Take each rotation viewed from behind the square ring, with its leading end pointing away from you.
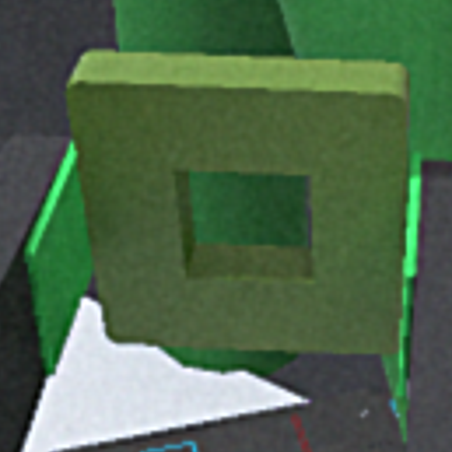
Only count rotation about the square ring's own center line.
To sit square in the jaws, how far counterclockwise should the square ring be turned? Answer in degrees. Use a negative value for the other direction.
-2
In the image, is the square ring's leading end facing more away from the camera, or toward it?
Away
